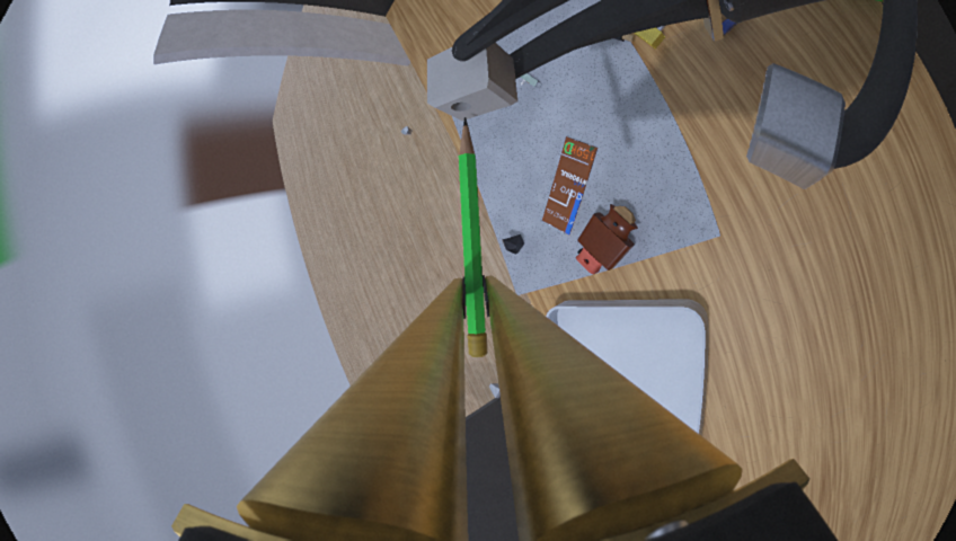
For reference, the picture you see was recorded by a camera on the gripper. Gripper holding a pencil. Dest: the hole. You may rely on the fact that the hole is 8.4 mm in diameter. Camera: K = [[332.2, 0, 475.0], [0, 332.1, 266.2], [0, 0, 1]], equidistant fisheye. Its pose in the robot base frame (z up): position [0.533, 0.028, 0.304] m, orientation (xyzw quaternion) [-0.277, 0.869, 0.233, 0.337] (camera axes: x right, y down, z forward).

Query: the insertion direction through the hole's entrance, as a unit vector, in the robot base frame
[0.67, -0.72, -0.18]

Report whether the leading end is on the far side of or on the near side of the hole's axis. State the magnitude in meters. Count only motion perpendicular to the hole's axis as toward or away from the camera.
0.005 m to the far side

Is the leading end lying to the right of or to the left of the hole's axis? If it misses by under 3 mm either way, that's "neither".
neither

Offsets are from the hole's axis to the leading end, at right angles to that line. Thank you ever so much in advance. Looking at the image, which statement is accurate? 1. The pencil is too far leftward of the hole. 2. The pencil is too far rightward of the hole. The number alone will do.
2

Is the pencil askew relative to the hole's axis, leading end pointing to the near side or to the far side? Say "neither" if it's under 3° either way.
neither

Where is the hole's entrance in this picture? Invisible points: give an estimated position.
(460,106)

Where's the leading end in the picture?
(465,117)

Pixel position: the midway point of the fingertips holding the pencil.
(474,282)

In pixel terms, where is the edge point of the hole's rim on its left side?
(450,107)

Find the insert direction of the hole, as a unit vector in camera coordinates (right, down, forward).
[-0.05, -1.00, -0.01]

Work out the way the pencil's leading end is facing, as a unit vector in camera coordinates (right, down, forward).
[-0.06, -1.00, -0.01]

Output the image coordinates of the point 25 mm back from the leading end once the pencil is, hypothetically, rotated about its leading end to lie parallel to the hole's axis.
(467,173)

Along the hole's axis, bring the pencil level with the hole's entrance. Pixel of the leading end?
(464,111)
